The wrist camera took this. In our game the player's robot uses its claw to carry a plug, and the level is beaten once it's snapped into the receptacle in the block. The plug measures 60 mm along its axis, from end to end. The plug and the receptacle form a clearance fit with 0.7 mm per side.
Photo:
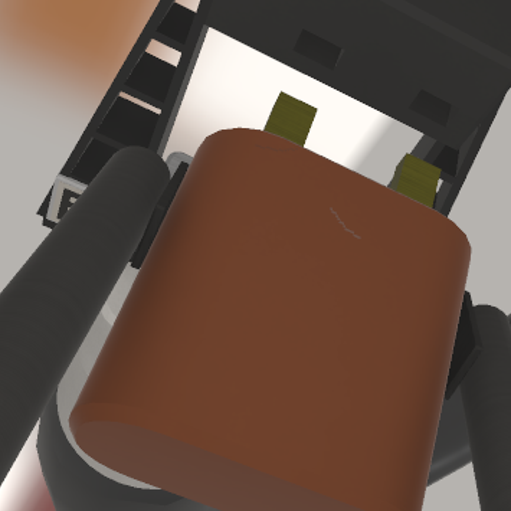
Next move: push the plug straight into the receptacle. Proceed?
Yes. It's lined up and straight, so guide it straight in.
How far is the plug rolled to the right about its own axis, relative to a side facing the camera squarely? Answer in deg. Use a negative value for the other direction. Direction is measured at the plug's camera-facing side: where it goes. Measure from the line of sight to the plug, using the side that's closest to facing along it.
+11
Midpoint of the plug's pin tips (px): (358, 136)
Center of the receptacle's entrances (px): (377, 79)
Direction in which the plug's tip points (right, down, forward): [0.23, -0.80, 0.56]
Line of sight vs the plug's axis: 47°
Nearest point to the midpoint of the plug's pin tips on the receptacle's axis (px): (358, 136)
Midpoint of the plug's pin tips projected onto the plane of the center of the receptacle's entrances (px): (377, 79)
